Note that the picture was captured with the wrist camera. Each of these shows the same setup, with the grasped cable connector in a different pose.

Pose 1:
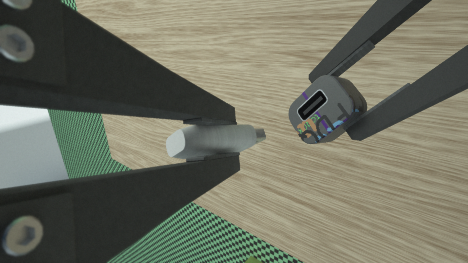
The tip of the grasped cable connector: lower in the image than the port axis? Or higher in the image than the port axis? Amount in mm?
lower, 16.1 mm

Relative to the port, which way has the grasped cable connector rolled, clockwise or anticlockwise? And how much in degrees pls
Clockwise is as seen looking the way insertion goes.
clockwise, 15°

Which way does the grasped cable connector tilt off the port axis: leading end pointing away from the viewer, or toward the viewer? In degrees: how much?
0°

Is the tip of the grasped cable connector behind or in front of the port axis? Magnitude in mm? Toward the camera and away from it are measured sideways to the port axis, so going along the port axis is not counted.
behind, 21.3 mm
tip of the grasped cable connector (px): (254, 138)
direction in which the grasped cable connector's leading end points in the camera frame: [0.74, -0.03, 0.67]

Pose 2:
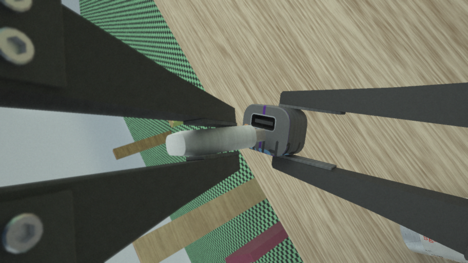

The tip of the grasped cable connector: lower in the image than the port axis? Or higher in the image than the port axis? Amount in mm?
lower, 6.7 mm

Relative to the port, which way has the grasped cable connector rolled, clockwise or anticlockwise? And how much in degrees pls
anticlockwise, 13°

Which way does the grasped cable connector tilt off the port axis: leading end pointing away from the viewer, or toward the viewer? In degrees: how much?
0°

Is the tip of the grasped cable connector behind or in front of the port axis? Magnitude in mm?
in front, 0.9 mm
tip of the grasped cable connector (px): (254, 135)
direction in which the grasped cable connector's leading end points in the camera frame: [0.74, -0.08, 0.67]

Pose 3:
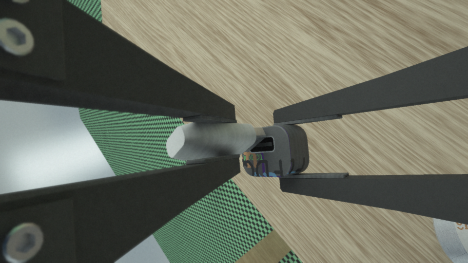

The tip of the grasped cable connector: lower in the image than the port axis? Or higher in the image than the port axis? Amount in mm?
higher, 2.9 mm

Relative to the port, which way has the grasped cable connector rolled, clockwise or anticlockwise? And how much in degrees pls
anticlockwise, 27°

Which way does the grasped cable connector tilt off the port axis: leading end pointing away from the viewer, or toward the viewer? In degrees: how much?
0°

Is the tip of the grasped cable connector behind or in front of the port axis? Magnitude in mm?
behind, 2.0 mm
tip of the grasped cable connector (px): (254, 139)
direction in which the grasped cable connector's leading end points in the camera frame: [0.74, -0.01, 0.67]

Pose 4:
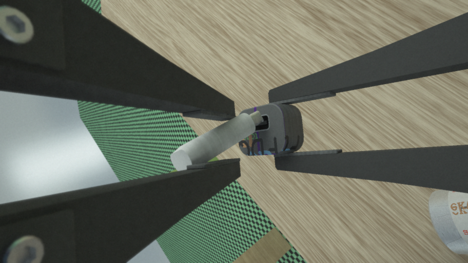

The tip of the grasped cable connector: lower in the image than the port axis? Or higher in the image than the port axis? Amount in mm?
higher, 1.8 mm

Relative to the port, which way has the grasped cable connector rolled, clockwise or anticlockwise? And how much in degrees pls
anticlockwise, 11°

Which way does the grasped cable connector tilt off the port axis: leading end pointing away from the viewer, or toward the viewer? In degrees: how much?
away, 2°

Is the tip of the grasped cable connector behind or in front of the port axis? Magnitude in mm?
behind, 0.2 mm
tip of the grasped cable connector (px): (251, 120)
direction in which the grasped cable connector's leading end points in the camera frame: [0.66, -0.39, 0.64]

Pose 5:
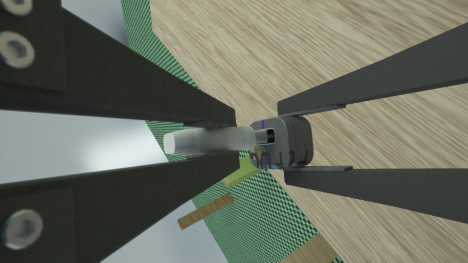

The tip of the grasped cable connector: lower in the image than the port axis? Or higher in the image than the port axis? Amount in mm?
0.0 mm

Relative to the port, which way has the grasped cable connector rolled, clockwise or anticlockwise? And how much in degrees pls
0°

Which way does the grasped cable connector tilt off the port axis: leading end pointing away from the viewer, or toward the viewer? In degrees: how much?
0°

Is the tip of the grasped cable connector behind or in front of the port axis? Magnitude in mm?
behind, 0.2 mm
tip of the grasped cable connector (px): (257, 137)
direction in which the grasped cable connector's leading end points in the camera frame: [0.85, -0.05, 0.52]

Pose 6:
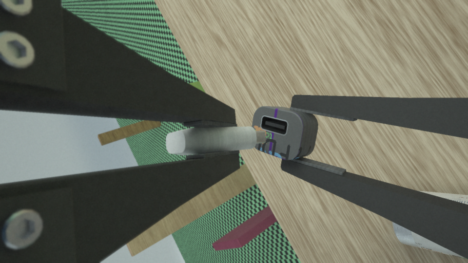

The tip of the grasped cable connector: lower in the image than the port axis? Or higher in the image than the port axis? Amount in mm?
lower, 5.8 mm

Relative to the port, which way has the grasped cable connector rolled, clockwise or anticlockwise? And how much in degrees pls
anticlockwise, 19°

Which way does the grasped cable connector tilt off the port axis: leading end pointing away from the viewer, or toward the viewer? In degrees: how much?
toward, 3°

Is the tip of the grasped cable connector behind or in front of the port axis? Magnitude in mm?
behind, 4.0 mm
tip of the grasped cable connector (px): (254, 137)
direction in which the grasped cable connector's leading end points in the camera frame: [0.74, -0.03, 0.68]

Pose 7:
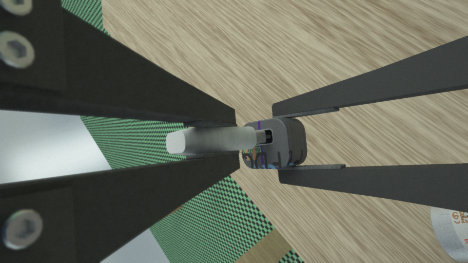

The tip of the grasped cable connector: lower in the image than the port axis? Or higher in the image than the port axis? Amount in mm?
0.0 mm

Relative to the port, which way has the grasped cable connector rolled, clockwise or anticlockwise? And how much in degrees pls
0°

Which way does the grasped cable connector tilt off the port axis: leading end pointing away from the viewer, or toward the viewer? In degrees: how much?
0°

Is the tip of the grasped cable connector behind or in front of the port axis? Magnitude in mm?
0.0 mm
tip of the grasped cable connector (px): (254, 137)
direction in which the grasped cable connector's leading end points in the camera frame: [0.74, -0.03, 0.68]

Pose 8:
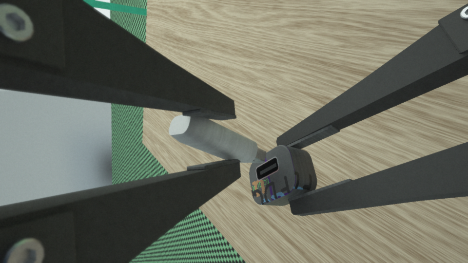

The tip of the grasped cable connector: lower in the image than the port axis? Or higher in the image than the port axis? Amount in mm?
higher, 5.0 mm

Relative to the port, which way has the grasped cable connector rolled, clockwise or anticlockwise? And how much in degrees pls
clockwise, 21°

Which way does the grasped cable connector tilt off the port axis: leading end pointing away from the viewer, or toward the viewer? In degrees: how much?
away, 7°

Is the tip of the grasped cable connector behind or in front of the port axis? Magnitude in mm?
behind, 0.5 mm
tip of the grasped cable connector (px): (254, 157)
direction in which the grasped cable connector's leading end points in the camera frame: [0.71, 0.34, 0.62]
